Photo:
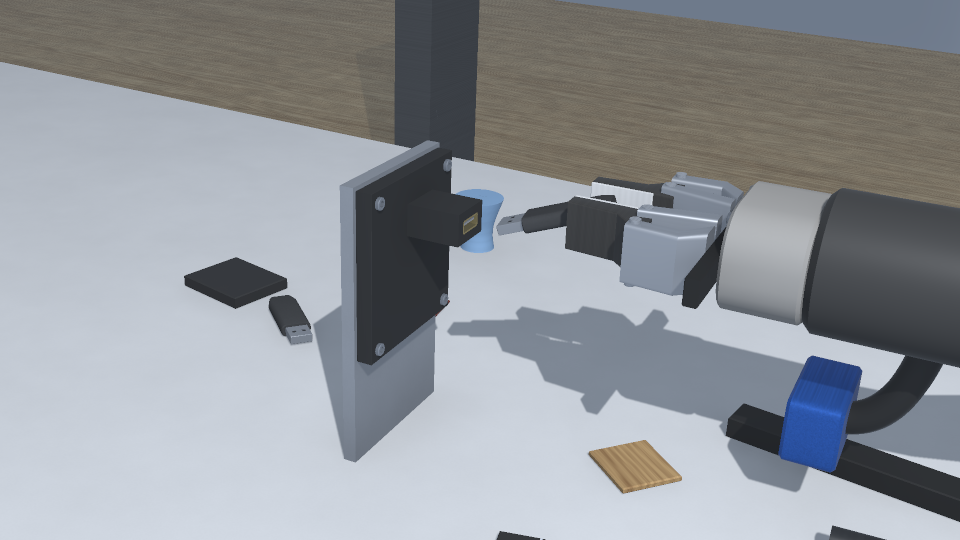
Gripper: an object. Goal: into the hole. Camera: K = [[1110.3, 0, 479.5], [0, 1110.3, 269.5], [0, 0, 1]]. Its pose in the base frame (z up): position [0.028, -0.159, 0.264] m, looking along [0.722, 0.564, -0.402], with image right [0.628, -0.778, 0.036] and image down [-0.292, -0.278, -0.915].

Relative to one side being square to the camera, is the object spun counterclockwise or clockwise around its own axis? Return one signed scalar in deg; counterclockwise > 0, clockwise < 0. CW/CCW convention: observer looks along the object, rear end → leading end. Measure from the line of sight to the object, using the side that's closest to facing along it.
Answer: 16
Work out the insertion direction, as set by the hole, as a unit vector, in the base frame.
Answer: [-0.22, 0.98, 0.00]
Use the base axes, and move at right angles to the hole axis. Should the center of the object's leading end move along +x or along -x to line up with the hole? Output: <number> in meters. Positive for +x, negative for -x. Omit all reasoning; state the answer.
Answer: -0.0108
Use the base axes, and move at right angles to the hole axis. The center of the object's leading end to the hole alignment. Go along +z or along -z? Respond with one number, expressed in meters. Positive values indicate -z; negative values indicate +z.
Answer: -0.0032
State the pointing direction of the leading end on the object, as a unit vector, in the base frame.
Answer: [-0.38, 0.87, -0.32]
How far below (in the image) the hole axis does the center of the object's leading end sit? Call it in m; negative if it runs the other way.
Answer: -0.0014
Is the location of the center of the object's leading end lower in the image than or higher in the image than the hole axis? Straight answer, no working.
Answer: Higher
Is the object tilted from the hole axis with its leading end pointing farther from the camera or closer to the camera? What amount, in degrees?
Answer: 3 degrees closer
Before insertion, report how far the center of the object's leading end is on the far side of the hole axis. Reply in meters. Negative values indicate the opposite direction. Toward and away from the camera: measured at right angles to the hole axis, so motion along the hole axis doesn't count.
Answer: 0.0115
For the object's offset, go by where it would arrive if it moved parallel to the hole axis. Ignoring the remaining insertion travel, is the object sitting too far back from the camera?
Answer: Yes.
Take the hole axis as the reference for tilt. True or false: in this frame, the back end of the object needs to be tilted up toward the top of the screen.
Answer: False
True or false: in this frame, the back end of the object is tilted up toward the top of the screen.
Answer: True
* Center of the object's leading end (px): [500, 226]
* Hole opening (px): [470, 223]
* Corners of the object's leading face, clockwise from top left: [502, 217], [505, 226], [498, 235], [495, 226]
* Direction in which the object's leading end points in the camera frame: [-0.92, 0.16, 0.34]
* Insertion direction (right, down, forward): [-0.89, -0.21, 0.39]
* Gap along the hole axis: 0.0093 m
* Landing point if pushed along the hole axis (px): [481, 222]
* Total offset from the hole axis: 0.0116 m
